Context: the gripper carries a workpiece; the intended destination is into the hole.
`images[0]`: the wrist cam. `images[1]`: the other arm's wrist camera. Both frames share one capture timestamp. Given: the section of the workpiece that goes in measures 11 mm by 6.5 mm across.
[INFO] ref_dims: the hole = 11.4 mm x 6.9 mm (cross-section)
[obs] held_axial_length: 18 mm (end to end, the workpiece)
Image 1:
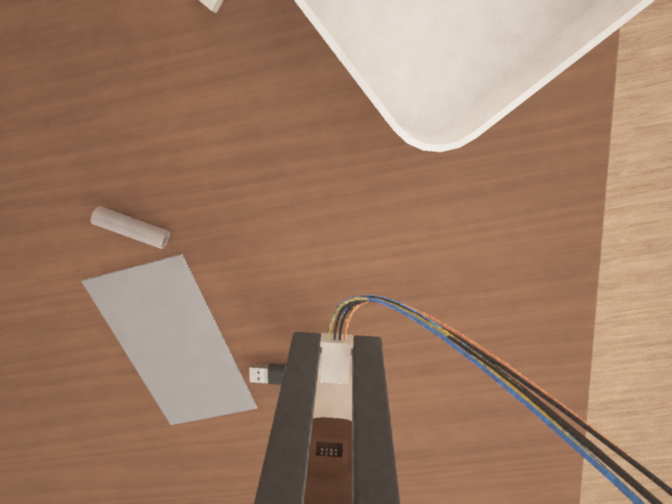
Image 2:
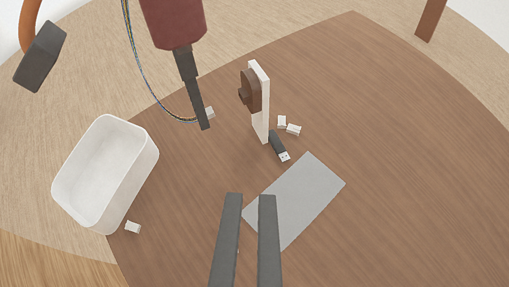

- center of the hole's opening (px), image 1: (329, 449)
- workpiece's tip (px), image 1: (334, 378)
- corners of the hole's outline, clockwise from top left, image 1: (316, 441), (342, 443), (342, 457), (315, 455)
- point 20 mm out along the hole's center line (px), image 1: (331, 414)
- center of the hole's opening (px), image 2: (240, 96)
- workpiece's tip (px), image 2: (213, 110)
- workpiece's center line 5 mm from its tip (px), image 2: (209, 112)
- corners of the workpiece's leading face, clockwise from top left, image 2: (210, 105), (212, 109), (215, 116), (214, 112)
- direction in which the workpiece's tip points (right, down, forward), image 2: [0.91, -0.42, 0.07]
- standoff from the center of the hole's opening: 32.4 mm
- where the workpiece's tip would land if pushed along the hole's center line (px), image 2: (241, 100)
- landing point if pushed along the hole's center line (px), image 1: (331, 435)
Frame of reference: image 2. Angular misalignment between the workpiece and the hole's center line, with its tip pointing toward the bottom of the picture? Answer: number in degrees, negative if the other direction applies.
-4
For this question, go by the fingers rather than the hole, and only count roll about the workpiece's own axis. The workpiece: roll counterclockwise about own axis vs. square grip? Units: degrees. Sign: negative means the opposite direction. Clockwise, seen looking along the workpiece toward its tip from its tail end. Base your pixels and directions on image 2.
0
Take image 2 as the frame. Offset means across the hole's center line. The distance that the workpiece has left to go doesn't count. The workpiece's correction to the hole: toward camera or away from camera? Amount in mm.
Toward camera, 5.5 mm.
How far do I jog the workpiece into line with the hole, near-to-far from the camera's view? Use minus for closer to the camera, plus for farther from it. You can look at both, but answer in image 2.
-5.5 mm
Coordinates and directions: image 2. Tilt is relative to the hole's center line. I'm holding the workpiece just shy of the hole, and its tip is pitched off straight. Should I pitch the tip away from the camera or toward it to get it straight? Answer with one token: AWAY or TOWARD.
AWAY
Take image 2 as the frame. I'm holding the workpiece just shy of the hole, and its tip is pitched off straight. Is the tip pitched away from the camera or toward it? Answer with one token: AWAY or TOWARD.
TOWARD
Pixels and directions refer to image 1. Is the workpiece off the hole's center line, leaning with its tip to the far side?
no
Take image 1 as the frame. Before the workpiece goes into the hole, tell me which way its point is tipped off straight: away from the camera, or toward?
Toward
